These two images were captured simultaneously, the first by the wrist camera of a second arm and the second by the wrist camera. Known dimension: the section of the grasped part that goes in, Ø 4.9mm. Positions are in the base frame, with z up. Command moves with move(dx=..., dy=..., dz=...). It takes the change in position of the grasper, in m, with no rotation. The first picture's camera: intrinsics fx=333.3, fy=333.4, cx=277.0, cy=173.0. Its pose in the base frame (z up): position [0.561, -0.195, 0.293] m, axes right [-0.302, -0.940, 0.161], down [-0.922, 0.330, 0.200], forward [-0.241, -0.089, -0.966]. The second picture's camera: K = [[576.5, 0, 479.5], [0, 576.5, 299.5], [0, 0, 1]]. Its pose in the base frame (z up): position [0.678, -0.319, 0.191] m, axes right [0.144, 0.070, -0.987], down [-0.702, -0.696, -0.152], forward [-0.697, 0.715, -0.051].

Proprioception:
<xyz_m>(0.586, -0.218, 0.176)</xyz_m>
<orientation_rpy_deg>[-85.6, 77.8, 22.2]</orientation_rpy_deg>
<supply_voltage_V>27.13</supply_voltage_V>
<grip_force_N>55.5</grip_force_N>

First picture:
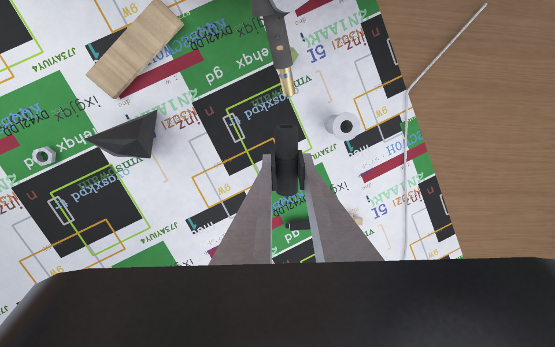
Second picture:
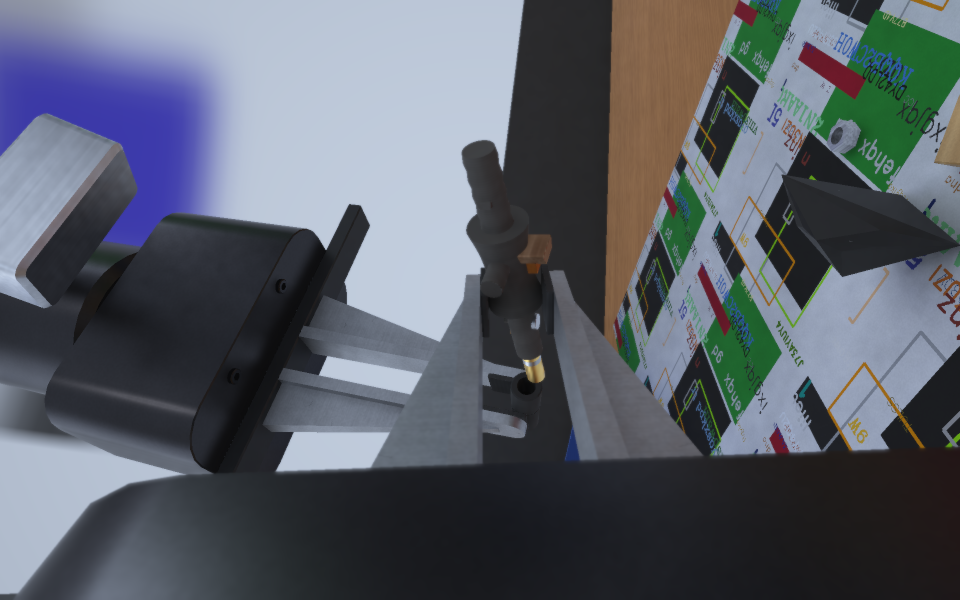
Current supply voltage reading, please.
27.13 V

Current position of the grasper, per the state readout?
(0.586, -0.218, 0.176)

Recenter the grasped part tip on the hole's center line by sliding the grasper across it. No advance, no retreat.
move(dx=0.000, dy=0.002, dz=0.003)
